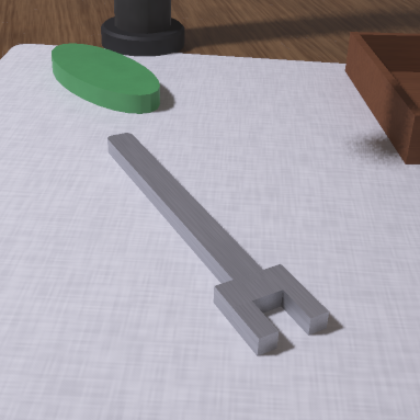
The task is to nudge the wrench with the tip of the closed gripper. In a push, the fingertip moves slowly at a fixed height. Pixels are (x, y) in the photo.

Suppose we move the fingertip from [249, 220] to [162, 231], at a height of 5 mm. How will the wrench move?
It slides along with almost no turn.
